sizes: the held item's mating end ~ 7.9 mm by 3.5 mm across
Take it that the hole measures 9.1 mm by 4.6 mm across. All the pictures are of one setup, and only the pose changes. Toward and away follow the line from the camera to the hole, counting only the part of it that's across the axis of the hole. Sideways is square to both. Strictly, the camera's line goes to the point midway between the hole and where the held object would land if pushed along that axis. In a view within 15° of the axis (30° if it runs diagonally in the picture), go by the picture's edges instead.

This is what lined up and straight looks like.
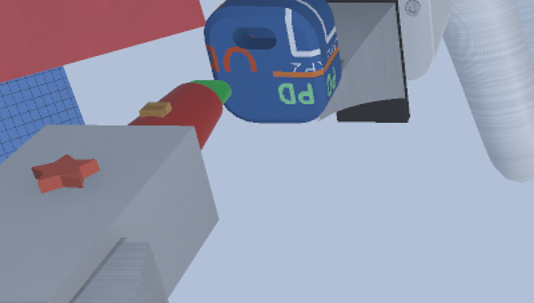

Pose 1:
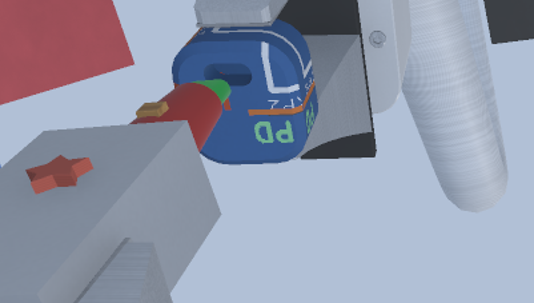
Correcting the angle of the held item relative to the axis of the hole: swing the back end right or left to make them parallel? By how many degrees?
Right, 5 degrees

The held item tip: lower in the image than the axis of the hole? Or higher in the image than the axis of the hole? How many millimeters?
Higher, 1.5 mm

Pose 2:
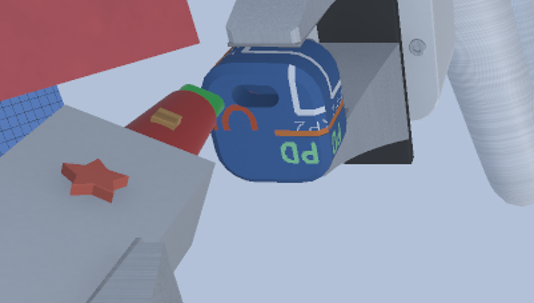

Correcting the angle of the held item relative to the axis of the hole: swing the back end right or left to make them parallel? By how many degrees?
Left, 1 degree

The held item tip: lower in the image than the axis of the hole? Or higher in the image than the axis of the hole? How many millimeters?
Higher, 3.8 mm

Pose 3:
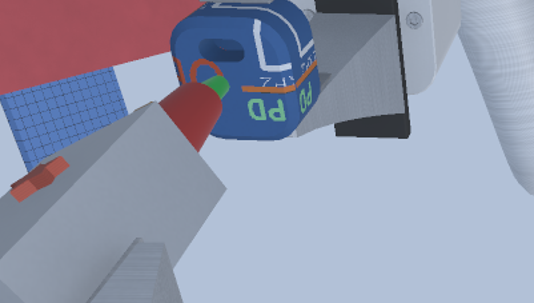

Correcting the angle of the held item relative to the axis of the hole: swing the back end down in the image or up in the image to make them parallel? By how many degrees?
Up, 2 degrees

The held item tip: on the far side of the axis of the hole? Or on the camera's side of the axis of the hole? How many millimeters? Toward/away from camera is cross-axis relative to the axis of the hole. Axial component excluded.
Camera's side, 1.7 mm

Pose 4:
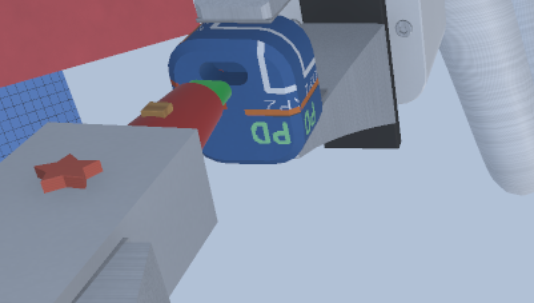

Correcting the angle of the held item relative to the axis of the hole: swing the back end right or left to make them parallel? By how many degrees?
0 degrees

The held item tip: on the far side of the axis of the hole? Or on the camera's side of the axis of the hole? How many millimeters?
Far side, 0.1 mm

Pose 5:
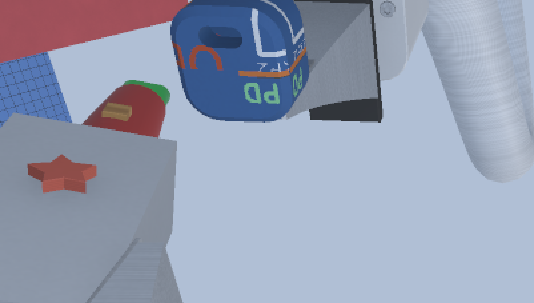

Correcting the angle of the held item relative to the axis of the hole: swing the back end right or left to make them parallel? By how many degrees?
Left, 10 degrees

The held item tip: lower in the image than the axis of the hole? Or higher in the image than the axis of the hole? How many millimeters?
Higher, 0.4 mm

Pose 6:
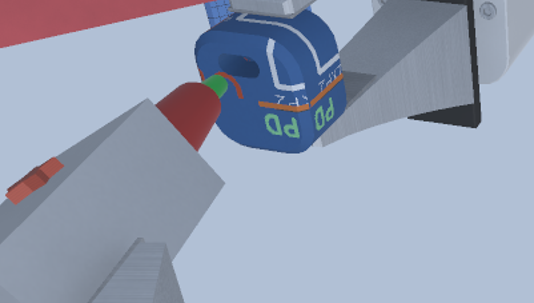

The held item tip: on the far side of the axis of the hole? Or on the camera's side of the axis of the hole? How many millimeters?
Camera's side, 3.4 mm

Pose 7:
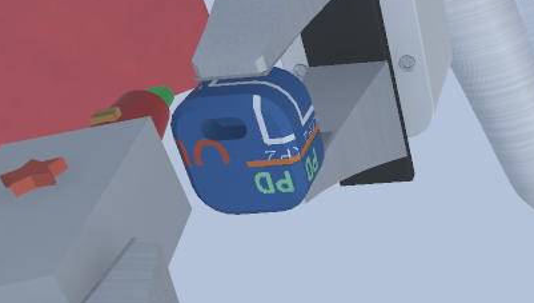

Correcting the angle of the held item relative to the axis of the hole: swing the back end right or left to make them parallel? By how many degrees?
Left, 6 degrees
